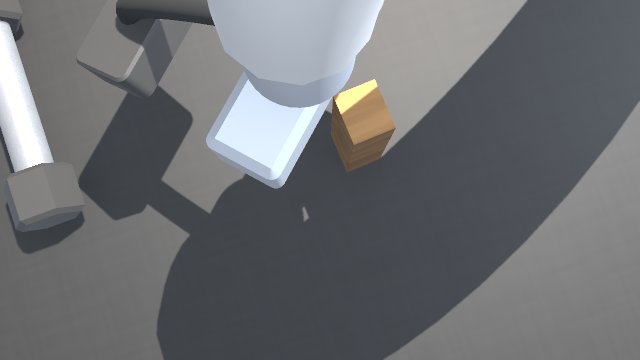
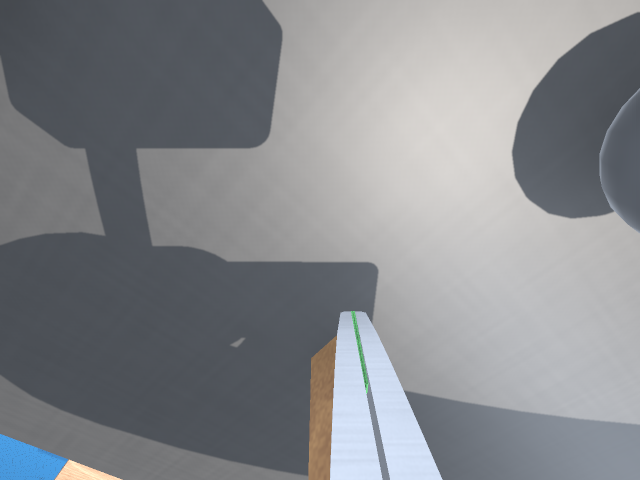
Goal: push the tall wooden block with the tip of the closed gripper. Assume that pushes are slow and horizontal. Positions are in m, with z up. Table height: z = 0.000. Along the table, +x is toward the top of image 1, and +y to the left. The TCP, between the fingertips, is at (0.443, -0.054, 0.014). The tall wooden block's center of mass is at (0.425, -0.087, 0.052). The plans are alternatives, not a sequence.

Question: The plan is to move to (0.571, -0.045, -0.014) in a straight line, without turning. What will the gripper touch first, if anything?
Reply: The table

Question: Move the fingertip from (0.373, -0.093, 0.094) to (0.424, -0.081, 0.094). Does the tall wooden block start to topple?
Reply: Yes

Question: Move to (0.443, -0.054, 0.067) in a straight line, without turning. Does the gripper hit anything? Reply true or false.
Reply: false
